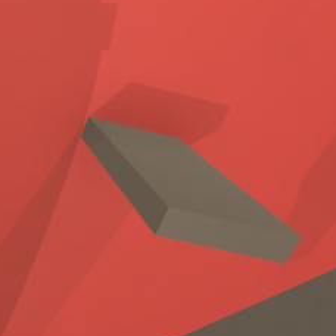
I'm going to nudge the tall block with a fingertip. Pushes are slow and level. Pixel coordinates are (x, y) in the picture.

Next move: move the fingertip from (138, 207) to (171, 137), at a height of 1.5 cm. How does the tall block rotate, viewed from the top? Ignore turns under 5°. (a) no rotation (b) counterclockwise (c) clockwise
b
